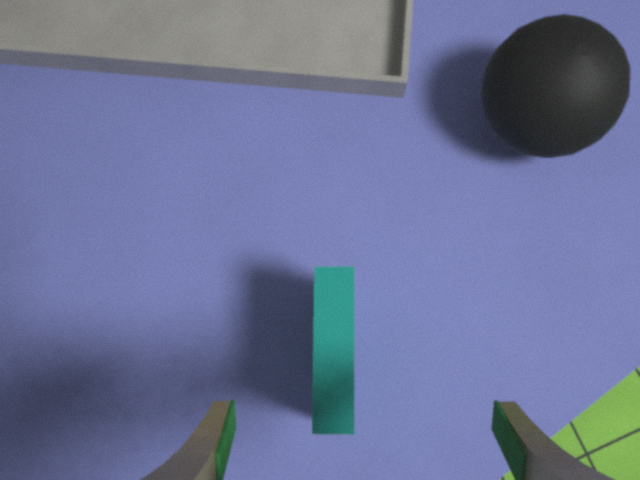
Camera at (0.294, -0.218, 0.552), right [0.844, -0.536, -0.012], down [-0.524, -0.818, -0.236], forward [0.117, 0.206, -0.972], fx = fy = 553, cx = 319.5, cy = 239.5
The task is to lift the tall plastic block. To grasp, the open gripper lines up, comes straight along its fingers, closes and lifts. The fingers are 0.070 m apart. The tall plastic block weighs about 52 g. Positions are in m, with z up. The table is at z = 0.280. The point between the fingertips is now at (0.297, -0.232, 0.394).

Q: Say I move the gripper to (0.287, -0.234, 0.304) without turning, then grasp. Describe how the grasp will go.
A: It's held firmly, and lifts cleanly.

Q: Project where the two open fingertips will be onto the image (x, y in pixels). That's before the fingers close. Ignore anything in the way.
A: (250, 415) and (414, 415)

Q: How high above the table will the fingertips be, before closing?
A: 0.024 m

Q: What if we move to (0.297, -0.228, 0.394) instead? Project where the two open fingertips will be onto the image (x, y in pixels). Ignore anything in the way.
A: (227, 398) and (481, 399)

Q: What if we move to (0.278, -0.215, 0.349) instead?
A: (185, 391) and (383, 391)

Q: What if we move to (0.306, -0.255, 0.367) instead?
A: (310, 455) and (534, 456)
